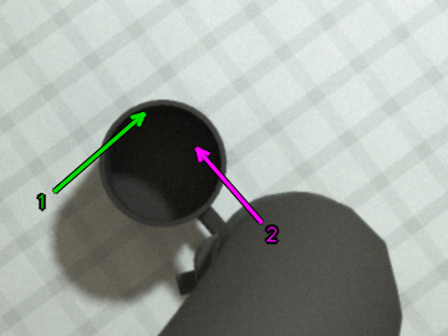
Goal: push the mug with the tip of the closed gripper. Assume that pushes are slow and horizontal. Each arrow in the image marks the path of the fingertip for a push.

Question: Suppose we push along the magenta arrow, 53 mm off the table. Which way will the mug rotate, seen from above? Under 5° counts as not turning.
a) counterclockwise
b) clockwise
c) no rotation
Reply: a
